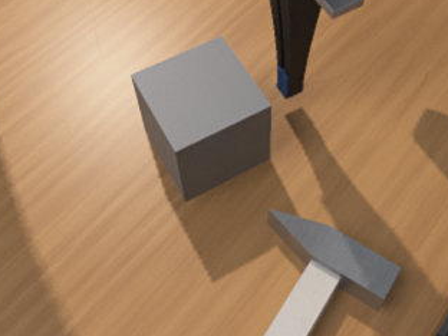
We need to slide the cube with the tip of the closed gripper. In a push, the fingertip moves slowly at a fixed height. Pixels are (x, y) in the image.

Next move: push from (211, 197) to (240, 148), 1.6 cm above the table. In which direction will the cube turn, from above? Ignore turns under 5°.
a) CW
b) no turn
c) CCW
c

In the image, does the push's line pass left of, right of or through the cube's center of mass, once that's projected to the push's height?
Right of it

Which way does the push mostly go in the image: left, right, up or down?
up
